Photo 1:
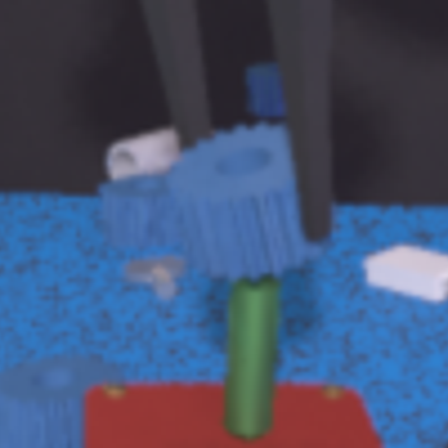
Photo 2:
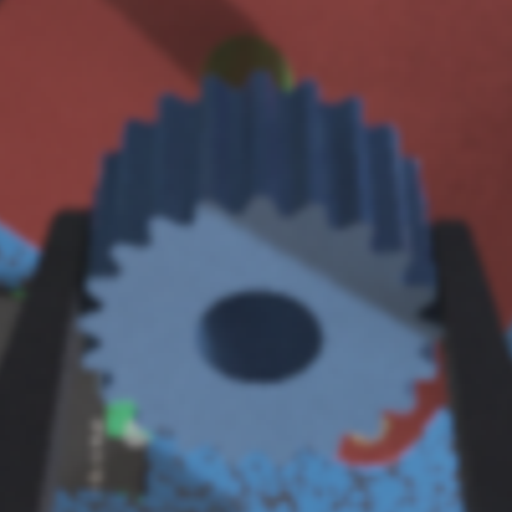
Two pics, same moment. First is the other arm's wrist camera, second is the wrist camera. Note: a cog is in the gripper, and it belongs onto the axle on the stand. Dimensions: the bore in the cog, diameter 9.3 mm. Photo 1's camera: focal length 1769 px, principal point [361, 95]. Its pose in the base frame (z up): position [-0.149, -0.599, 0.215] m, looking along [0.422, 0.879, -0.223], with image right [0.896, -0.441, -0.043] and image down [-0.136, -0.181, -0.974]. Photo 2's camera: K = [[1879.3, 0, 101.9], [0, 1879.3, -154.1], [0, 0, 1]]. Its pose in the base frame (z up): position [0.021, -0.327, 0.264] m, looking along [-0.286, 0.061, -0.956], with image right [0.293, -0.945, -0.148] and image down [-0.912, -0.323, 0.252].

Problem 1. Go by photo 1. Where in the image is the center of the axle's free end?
[256, 274]

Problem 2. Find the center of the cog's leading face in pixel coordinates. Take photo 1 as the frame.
[261, 237]

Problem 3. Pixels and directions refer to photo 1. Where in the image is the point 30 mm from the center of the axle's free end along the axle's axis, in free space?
[266, 99]

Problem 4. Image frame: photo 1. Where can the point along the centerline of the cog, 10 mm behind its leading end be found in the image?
[249, 185]

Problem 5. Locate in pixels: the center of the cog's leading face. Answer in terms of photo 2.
[257, 205]

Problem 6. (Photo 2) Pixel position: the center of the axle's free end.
[242, 170]

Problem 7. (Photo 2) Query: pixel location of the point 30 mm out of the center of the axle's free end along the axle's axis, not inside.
[237, 321]

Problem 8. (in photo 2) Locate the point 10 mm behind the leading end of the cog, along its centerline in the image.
[258, 295]

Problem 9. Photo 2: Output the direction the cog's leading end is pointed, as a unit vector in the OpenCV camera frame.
[0.07, -0.49, 0.87]

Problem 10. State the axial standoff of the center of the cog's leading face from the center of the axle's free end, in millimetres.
6.9 mm

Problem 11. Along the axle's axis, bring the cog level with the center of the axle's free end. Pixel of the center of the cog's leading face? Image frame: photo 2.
[258, 176]

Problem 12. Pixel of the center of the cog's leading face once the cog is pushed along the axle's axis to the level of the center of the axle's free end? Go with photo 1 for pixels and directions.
[259, 276]

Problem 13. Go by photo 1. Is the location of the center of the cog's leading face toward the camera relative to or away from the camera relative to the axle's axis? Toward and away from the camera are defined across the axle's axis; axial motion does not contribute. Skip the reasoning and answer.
toward

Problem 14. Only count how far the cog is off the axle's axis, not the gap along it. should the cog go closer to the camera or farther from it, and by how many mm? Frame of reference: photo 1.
farther from the camera, 1.2 mm

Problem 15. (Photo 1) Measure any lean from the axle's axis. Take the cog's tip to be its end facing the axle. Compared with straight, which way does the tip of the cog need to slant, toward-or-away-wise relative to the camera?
Toward the camera

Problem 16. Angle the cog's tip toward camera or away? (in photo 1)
toward

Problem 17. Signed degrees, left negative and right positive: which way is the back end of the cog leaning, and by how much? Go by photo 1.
-14°

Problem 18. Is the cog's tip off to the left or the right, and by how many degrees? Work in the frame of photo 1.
The right, 14°

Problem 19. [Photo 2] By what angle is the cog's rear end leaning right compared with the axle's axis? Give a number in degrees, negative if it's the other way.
+1
